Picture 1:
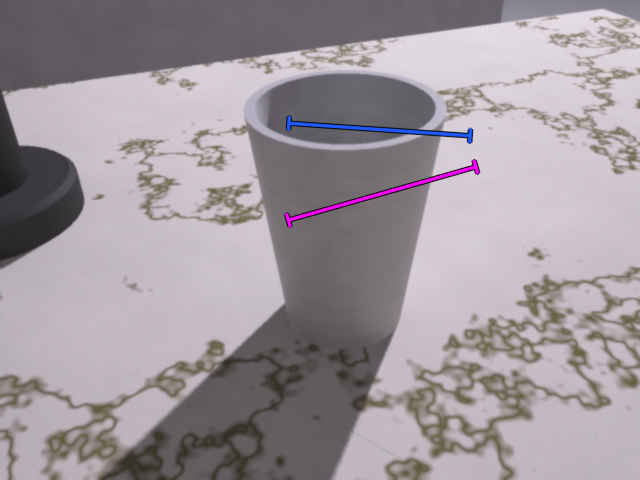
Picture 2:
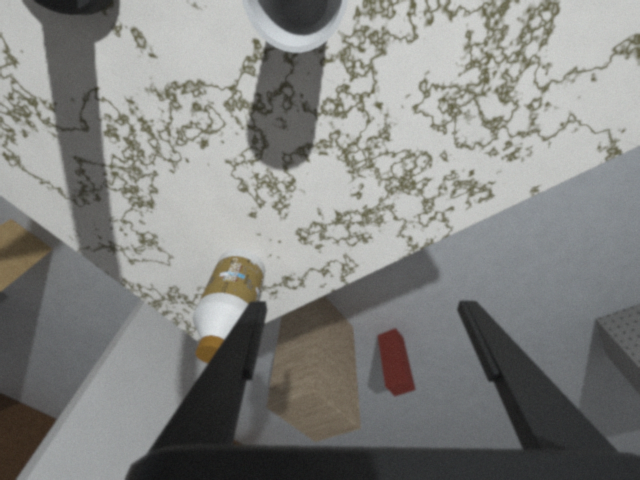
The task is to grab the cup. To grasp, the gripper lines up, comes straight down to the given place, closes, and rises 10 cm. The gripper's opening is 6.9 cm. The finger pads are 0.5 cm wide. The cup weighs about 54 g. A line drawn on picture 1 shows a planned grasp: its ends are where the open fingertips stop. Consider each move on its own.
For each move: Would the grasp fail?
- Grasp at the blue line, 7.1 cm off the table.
Yes
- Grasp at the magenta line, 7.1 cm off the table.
Yes
